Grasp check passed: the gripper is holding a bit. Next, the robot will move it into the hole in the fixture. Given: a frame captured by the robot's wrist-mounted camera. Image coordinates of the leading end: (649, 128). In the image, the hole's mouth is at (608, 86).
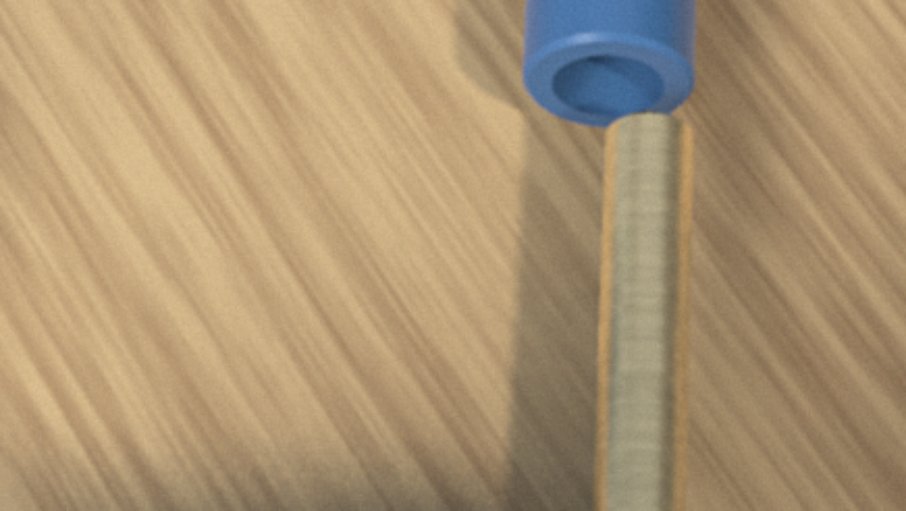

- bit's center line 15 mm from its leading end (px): (644, 340)
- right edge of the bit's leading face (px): (684, 129)
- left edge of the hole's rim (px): (551, 85)
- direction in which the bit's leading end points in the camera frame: [0.03, -0.97, 0.26]
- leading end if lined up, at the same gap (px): (606, 138)
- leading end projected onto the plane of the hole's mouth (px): (650, 76)
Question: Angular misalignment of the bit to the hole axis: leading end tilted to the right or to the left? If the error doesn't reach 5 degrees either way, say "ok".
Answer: ok
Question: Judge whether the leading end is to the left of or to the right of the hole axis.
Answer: right
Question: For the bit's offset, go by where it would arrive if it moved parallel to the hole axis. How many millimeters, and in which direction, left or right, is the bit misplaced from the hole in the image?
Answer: 3 mm, right
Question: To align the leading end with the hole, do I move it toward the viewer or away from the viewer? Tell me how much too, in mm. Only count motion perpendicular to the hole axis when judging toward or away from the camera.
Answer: 1 mm away
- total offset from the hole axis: 3 mm
